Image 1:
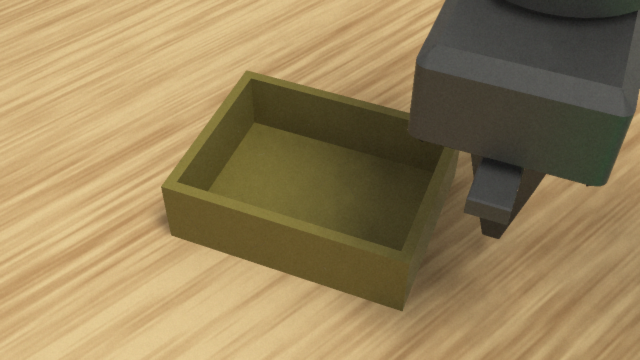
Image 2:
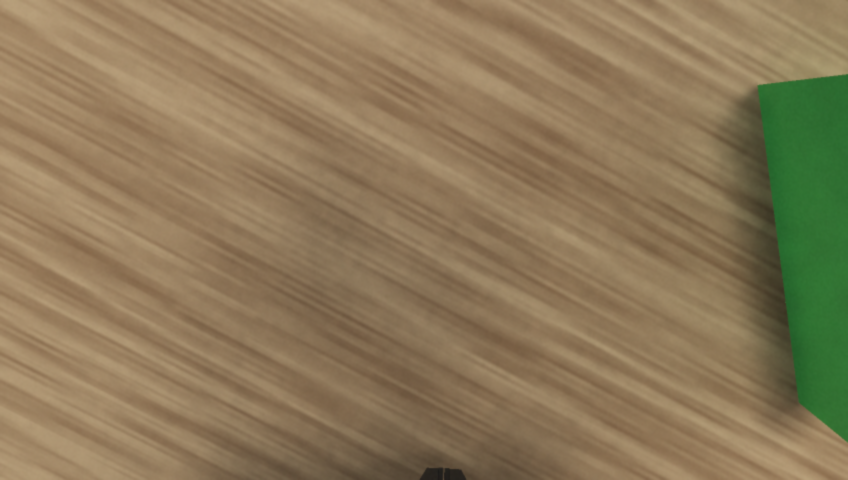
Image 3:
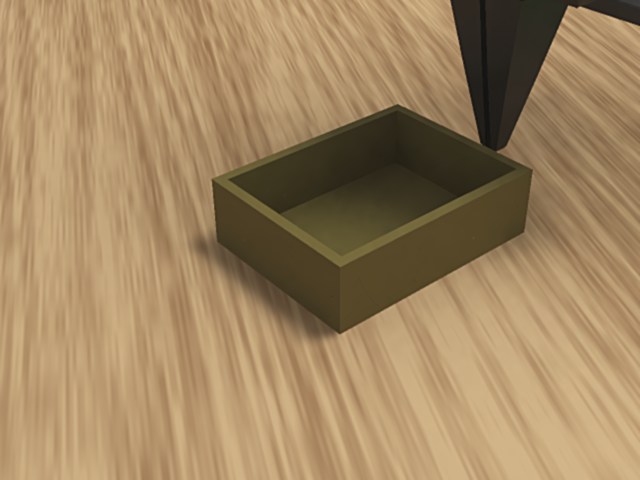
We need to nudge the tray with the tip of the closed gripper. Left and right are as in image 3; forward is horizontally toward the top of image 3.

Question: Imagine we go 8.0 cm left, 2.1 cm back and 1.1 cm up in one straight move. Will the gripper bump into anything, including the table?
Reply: Yes.
